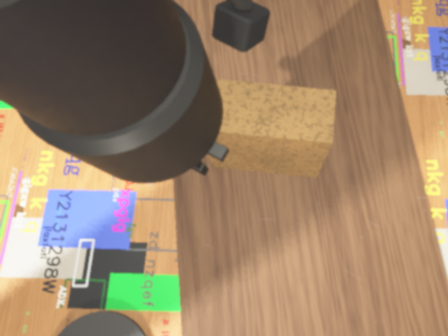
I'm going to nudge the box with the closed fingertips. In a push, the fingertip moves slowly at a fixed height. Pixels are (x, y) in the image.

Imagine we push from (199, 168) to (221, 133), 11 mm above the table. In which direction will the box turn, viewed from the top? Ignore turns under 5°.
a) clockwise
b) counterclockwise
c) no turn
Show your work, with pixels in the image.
In the image, it goes mostly up.
The center of mass is at (265, 134). Projected to the push's height, it's at (267, 149).
The push's line passes left of the center of mass.
Pushing up, left of the center of mass, turns it clockwise.
Answer: a
